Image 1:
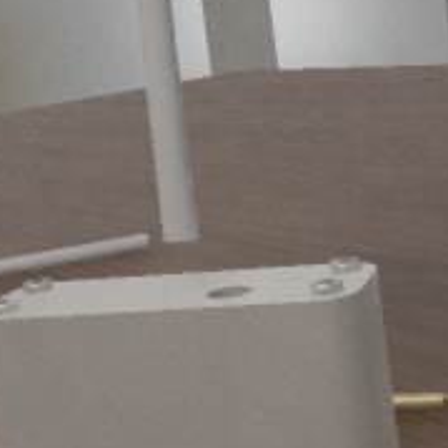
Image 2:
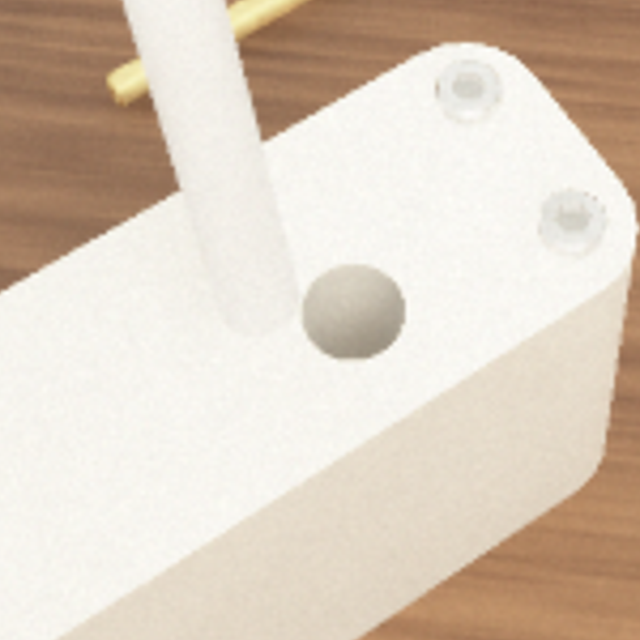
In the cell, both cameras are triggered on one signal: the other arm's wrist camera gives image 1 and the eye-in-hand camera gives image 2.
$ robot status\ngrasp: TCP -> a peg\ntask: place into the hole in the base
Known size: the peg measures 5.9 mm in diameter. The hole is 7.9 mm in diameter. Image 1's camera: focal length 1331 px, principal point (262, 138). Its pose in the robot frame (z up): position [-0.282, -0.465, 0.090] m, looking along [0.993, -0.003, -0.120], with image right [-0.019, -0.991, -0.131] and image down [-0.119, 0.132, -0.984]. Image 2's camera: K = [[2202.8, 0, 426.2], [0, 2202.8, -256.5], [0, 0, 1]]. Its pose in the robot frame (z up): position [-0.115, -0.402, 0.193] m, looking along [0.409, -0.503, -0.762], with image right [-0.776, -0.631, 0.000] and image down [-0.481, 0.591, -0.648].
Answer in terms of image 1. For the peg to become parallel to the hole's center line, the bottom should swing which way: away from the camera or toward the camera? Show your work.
If it were straight, the peg would be seen about 79° from end-on
It's seen about 87° from end-on
Its upper end leans 87 - 79 = 8° away from the camera, so its bottom points toward the camera
=> away
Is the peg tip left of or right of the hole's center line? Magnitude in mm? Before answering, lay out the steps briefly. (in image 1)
Bottom at (181, 242), hole at (229, 292)
Gap along the axis ≈ 9.0 mm
Pushed straight in, it lands at (189, 294)
Its miss has a component of 40.1 px left
Scale that way ≈ 5.94 px/mm
Offset = 40.1 / 5.94 = 6.8 mm
=> left, 6.8 mm
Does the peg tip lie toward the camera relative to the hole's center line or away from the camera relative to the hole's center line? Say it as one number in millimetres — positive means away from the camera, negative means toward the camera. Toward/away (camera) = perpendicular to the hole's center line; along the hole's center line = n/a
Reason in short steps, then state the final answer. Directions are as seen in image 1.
Image 1: bottom at (181, 242), hole at (229, 292)
Image 2: bottom at (259, 303), hole at (353, 311)
Let g be the gap along the axis, d the offset away from image 1's camera, and s the offset to the right in image 1
s ≈ -6.7 mm
In image 1 it looks 9.4 mm out along the axis: 0.97 g + 0.23 d = 9.4
In image 2 it looks -6.6 mm across the axis (right is positive): -0.76 d + 0.65 s = -6.6
Solving: g = 9.0 mm, d = 3.0 mm
=> 3.0
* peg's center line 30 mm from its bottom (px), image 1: (161, 65)
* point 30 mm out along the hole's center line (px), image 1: (205, 114)
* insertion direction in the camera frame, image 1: [0.13, 0.98, 0.12]
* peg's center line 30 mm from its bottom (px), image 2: (184, 38)
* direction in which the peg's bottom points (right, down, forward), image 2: [0.10, 0.72, 0.69]
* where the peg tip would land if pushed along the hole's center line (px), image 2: (266, 358)
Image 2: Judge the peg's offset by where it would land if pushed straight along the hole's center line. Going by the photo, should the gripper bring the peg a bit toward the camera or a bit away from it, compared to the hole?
A bit away from the camera, 3.0 mm.
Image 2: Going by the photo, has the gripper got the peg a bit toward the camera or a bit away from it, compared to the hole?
A bit toward the camera, 3.0 mm.
